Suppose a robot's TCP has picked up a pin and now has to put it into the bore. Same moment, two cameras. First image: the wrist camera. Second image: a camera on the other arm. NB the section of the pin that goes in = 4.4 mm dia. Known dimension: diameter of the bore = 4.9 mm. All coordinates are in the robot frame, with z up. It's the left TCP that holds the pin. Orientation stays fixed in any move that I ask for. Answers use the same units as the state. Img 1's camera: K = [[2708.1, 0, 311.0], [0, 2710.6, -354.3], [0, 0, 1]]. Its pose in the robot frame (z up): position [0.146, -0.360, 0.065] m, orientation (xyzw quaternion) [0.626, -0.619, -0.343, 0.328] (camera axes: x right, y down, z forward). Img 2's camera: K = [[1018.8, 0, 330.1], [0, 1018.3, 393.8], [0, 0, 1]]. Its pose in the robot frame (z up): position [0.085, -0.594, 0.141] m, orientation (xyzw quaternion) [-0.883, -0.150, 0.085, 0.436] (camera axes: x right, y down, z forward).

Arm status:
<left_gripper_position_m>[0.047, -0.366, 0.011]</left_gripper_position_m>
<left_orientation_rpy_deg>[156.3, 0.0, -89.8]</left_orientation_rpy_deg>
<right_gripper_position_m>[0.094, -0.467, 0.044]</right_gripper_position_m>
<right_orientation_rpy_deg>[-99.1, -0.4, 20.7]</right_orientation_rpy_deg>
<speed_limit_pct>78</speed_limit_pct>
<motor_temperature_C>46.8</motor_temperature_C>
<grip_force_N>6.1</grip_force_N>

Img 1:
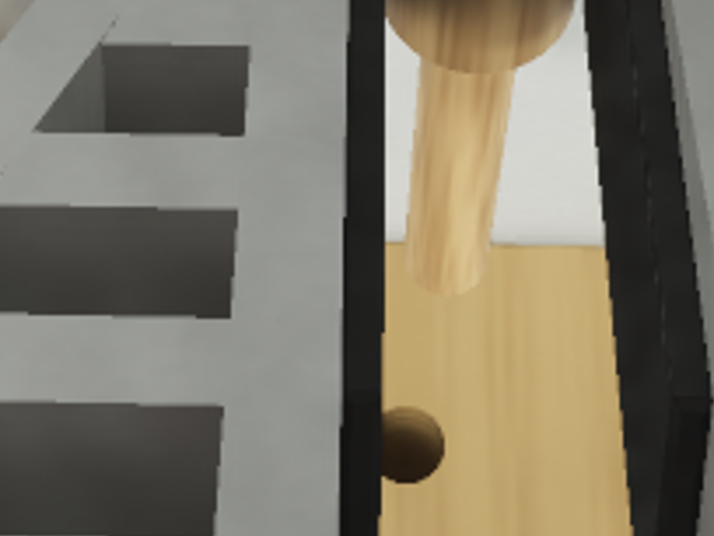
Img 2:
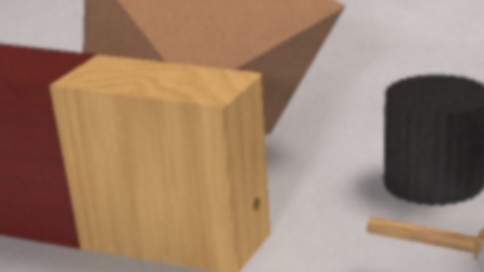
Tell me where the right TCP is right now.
[0.094, -0.467, 0.044]
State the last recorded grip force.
6.1 N
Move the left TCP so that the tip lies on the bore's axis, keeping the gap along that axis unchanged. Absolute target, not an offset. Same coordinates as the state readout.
[0.047, -0.365, 0.011]
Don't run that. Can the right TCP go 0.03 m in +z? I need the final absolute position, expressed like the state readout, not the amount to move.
[0.094, -0.467, 0.074]
